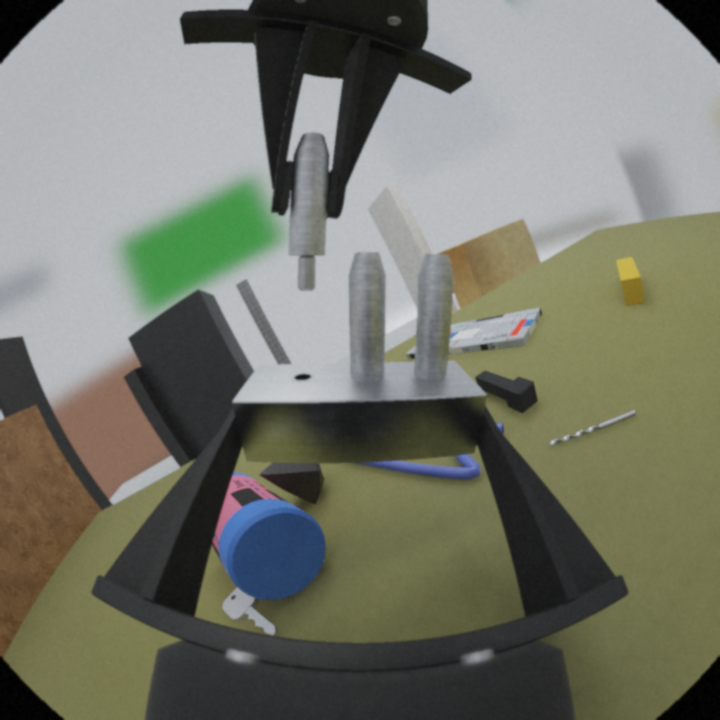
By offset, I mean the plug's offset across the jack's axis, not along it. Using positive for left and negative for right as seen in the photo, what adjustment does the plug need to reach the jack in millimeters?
+3.0 mm
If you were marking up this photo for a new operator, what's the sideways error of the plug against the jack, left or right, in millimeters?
Right, 3.0 mm
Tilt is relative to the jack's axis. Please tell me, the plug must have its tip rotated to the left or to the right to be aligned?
To the right.
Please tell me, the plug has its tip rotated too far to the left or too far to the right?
Too far to the left.
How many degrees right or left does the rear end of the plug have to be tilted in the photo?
3° left.
